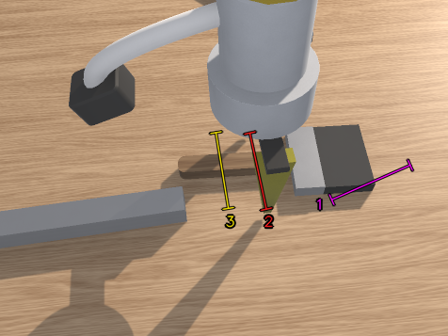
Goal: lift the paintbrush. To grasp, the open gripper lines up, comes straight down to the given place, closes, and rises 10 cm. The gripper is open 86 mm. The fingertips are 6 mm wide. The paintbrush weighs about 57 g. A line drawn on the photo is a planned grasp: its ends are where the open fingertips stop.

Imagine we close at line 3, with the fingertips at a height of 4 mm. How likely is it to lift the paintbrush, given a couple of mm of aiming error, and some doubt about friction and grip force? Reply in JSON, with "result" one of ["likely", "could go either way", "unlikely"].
{"result": "likely"}
